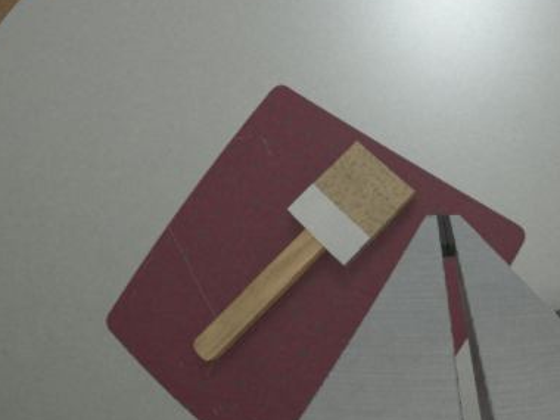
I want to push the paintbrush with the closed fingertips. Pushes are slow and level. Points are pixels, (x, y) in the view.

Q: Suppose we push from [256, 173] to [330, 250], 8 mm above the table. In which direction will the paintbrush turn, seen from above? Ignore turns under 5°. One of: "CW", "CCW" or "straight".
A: CW
